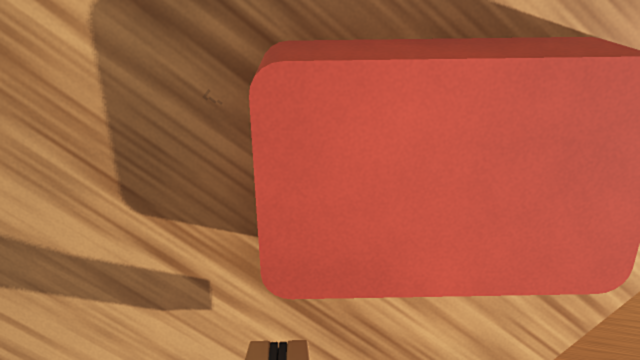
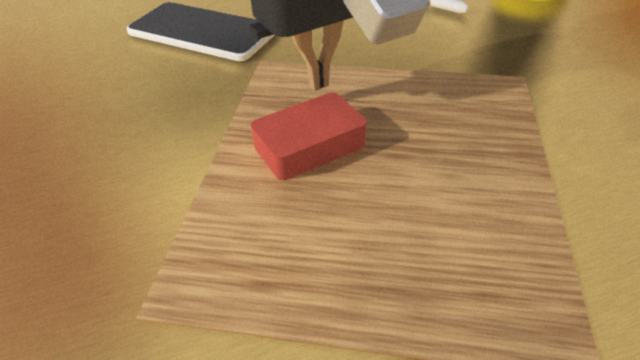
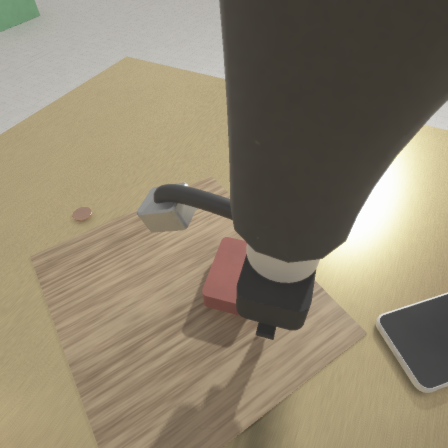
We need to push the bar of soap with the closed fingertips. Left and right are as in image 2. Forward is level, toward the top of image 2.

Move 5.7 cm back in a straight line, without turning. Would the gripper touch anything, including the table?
Yes.
